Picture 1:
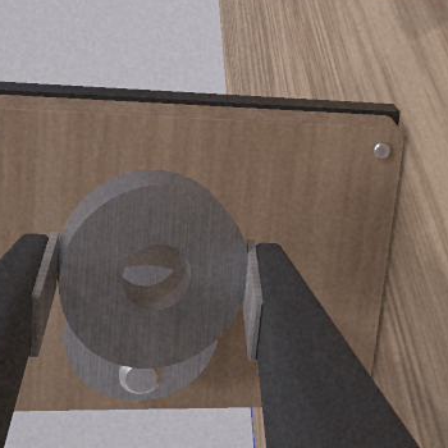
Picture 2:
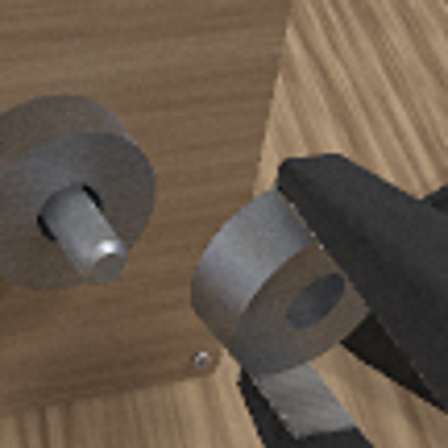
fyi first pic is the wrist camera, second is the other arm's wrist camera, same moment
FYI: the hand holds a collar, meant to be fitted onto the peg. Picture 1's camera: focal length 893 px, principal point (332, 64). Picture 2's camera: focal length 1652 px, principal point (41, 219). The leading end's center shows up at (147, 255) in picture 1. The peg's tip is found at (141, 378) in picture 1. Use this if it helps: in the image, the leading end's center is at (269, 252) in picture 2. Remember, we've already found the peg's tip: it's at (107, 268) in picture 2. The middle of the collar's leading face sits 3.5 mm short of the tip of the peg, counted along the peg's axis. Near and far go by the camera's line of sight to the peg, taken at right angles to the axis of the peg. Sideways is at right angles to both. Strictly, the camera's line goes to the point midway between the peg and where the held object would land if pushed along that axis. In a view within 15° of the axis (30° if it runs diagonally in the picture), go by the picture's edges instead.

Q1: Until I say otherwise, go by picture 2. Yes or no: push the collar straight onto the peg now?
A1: No. Swing the collar's tail end 3° left and 11° to the near side, pivoting on its leading end. Shift the collar 23.7 mm left and 17.4 mm to the near side. Then push it straight on.
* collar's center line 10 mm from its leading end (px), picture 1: (154, 271)
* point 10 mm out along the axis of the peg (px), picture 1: (140, 409)
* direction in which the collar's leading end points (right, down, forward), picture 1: [-0.32, -0.10, 0.94]
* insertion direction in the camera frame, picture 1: [-0.19, -0.25, 0.95]
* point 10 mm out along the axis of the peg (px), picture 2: (132, 302)
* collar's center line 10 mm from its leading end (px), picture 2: (304, 289)
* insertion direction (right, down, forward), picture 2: [-0.37, -0.55, 0.75]
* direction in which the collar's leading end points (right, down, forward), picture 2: [-0.50, -0.62, 0.60]
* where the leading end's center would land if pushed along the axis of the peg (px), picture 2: (260, 240)
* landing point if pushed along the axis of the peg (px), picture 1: (147, 246)
